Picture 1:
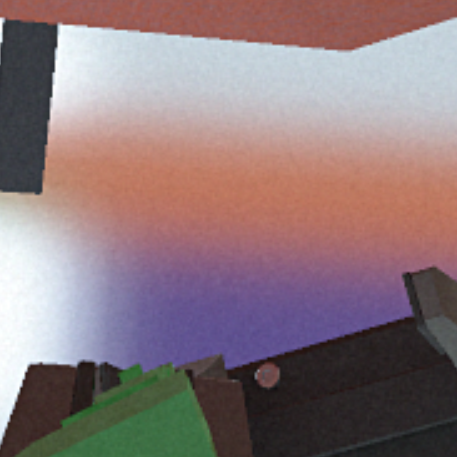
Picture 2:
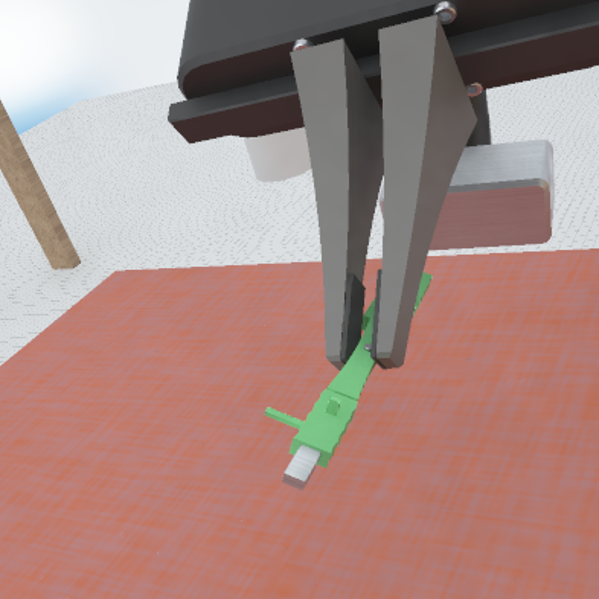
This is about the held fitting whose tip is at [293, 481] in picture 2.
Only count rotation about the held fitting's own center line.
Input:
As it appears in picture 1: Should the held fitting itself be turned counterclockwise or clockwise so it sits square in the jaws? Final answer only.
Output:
clockwise

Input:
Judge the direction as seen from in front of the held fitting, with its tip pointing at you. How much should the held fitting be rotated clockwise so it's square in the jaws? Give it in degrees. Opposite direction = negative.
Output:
-29.1

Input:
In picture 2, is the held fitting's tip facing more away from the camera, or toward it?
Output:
toward
